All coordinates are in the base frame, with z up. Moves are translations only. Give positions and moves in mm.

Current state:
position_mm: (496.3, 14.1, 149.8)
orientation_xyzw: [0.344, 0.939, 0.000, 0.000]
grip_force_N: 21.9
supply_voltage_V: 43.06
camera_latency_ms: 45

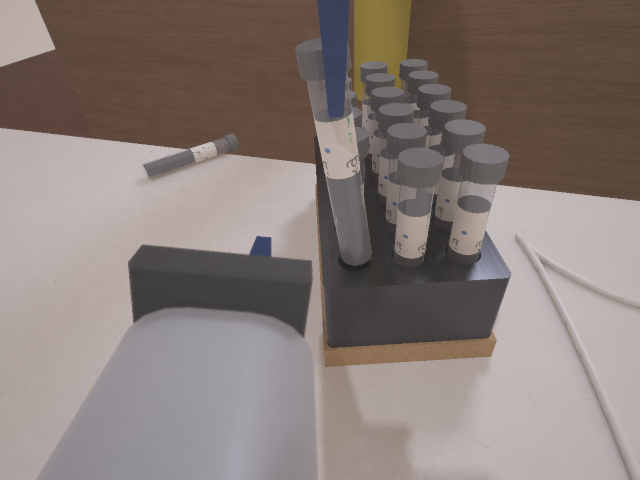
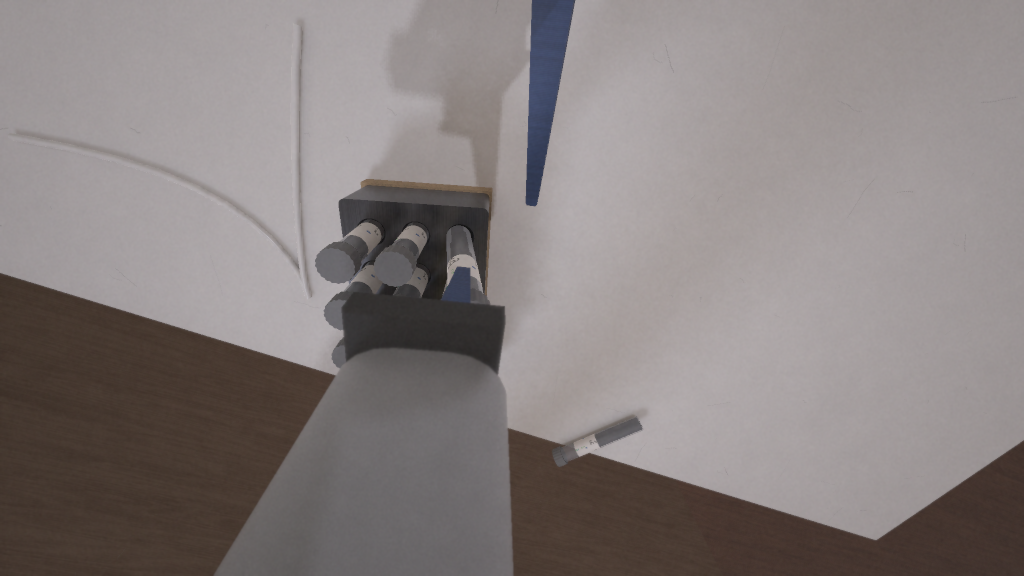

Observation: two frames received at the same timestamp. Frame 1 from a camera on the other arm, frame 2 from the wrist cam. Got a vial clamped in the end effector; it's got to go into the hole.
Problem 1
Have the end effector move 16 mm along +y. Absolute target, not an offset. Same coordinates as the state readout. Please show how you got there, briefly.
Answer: Now at (496.3, 14.1, 149.8)
Move by (0.0, 16.0, 0.0)
x: 496.3 + 0.0 = 496.3
y: 14.1 + 16.0 = 30.1
z: 149.8 + 0.0 = 149.8
Answer: (496.3, 30.1, 149.8)
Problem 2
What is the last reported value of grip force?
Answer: 21.9 N
